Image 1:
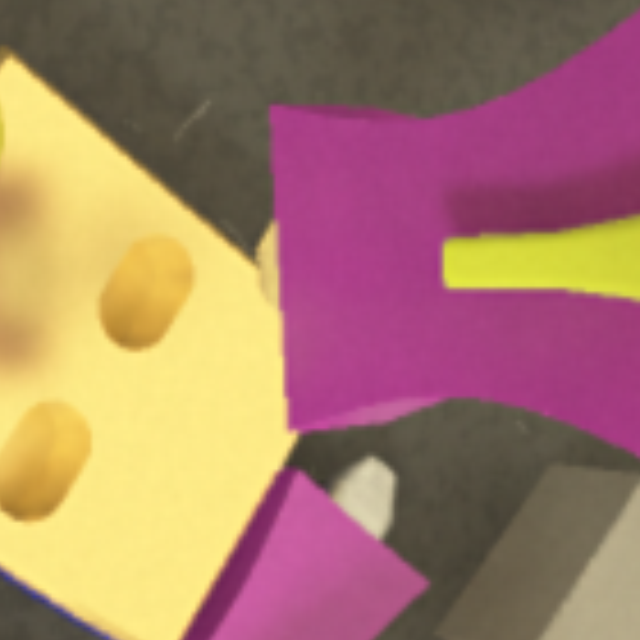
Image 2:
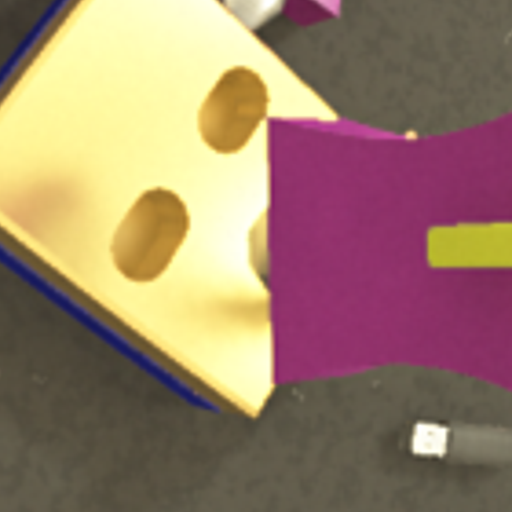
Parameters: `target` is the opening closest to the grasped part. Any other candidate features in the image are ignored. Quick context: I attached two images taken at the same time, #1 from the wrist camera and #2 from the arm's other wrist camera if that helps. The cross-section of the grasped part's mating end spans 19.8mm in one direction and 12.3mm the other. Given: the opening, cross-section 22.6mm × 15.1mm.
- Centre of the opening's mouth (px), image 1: (147, 292)
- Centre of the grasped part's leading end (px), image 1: (275, 270)
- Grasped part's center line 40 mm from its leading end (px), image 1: (434, 258)
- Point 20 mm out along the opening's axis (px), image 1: (202, 292)
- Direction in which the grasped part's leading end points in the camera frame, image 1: [-0.56, 0.09, 0.82]
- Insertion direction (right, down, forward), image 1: [-0.59, 0.06, 0.80]
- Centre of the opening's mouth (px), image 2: (150, 234)
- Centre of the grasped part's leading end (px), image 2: (260, 248)
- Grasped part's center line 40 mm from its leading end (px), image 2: (401, 250)
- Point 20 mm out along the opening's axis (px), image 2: (192, 232)
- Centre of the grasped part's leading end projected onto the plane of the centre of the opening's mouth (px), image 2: (156, 250)
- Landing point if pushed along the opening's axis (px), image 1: (140, 272)
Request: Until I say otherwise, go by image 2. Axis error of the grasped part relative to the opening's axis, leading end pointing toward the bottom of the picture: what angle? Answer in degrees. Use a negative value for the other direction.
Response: -1
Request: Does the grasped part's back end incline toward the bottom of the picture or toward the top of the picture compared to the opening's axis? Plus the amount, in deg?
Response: Down, 1 degree
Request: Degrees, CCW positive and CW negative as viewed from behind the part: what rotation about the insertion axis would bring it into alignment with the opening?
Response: -38°
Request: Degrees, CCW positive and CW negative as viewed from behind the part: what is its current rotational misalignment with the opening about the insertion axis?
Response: 38°
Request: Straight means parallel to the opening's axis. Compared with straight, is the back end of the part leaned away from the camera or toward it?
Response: Away from the camera
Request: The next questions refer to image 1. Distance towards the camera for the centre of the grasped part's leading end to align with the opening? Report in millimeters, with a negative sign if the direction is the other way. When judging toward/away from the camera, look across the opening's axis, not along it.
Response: -1.3
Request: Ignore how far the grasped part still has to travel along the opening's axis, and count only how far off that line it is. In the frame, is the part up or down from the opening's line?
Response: It's up from the line in the frame.
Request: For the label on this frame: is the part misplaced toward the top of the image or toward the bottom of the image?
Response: Top
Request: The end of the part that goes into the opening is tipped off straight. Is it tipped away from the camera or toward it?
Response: away
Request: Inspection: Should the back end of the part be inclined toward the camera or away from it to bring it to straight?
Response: The back end should be inclined 2° away from the camera.
